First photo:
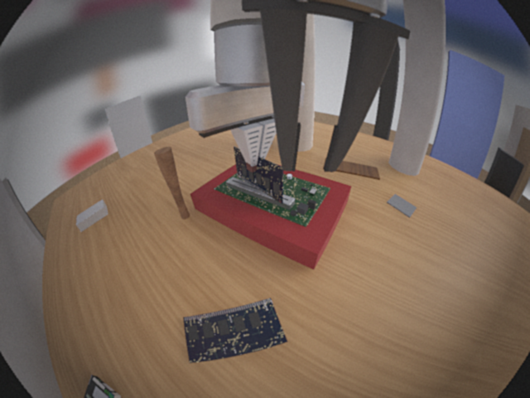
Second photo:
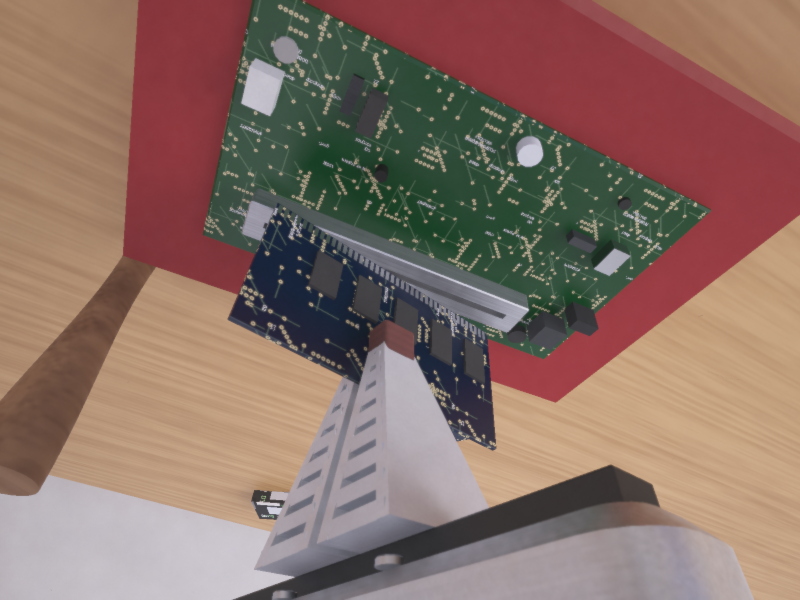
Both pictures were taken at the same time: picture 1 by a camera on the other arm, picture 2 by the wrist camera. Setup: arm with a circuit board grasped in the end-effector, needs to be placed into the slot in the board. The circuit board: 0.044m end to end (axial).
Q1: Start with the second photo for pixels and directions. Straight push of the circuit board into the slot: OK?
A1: Not yet. Twist the circuit board 14° counterclockwise, as seen from its rear end. Then slide it straight in.
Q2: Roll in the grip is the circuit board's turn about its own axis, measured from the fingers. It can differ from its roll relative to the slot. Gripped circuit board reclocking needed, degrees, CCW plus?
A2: -2°
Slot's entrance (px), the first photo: (257, 189)
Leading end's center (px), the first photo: (257, 188)
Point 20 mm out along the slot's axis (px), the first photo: (256, 175)
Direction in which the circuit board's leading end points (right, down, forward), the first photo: [0.04, 0.79, 0.61]
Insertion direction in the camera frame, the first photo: [0.05, 0.79, 0.61]
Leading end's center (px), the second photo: (392, 276)
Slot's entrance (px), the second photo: (392, 274)
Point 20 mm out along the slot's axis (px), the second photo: (387, 320)
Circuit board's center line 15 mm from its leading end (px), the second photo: (388, 310)
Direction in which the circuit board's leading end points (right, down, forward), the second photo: [0.06, -0.71, 0.71]
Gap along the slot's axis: 0.9 mm
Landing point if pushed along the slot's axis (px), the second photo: (392, 274)
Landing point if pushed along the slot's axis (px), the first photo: (257, 189)
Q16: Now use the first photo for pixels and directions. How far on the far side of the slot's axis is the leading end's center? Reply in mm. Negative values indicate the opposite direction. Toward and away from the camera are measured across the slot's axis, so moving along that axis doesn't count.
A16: 0.0
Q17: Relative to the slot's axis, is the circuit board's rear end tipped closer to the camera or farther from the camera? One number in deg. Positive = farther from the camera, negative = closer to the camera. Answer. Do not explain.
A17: 0
